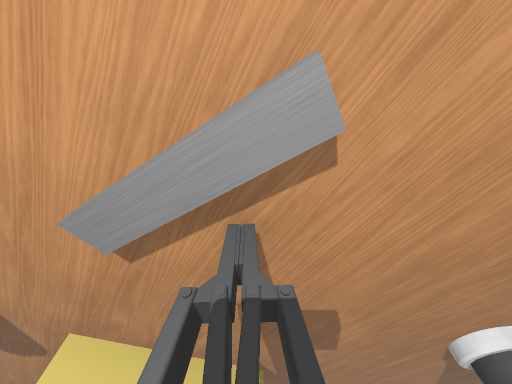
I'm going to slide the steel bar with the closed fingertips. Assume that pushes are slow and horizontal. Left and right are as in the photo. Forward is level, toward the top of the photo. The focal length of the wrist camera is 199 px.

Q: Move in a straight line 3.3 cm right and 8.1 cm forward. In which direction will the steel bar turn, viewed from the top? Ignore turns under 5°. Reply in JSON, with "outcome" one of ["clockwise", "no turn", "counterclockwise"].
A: {"outcome": "counterclockwise"}
